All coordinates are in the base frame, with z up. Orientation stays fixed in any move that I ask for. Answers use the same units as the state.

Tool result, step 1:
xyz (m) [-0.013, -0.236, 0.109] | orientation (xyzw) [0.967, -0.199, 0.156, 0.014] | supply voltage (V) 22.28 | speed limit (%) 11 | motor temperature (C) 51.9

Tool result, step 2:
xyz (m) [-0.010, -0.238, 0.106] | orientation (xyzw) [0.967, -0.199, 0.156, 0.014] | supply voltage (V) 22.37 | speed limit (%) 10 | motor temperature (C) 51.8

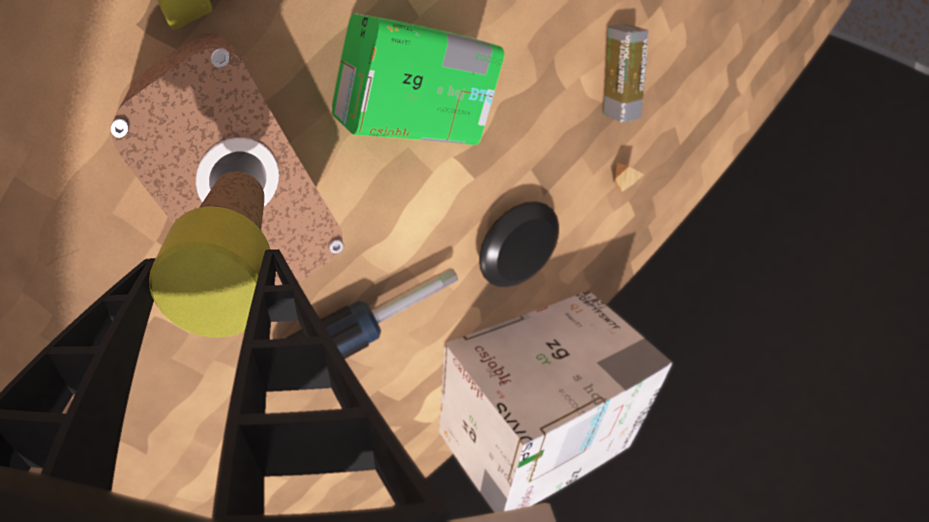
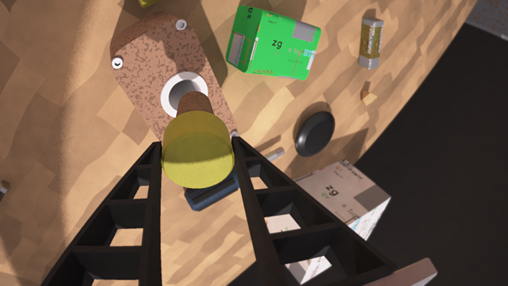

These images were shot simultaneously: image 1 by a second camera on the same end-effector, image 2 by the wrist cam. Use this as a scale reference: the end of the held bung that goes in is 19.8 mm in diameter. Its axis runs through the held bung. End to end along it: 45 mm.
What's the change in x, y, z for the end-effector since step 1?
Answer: [0.003, -0.002, -0.003]
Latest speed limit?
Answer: 10%
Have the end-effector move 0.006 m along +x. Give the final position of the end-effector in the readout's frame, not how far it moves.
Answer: [-0.004, -0.238, 0.106]
